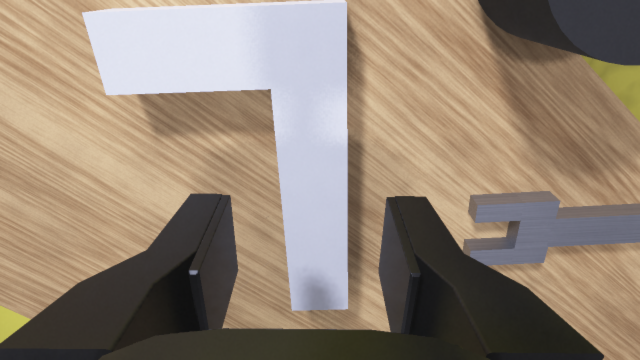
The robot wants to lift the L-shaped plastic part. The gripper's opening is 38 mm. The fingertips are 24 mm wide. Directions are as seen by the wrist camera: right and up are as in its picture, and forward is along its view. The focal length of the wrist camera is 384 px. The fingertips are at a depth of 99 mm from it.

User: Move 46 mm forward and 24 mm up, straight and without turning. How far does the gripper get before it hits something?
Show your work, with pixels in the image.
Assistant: Path of the gripper's tip: (308, 234) to (311, 154)
Height above the table: 75 mm to 23 mm
Nothing is in the way.
Answer: All the way
